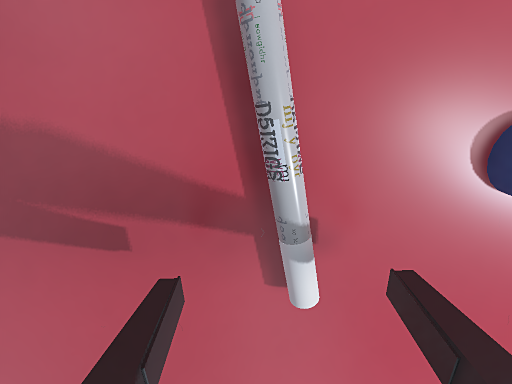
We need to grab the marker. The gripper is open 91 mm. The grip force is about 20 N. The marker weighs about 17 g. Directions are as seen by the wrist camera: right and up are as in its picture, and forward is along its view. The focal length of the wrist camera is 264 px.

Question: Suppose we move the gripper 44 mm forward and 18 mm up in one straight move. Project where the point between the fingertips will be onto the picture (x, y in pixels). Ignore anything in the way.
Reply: (276, 230)

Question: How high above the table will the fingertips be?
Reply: -20 mm

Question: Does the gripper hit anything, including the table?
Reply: Yes.

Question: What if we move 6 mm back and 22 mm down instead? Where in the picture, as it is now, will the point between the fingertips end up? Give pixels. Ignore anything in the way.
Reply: (286, 343)

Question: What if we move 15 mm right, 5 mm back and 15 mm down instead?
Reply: (322, 324)

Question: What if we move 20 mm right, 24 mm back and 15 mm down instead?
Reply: (347, 351)

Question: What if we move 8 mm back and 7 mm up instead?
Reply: (286, 274)

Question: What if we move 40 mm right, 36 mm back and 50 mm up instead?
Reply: (428, 164)
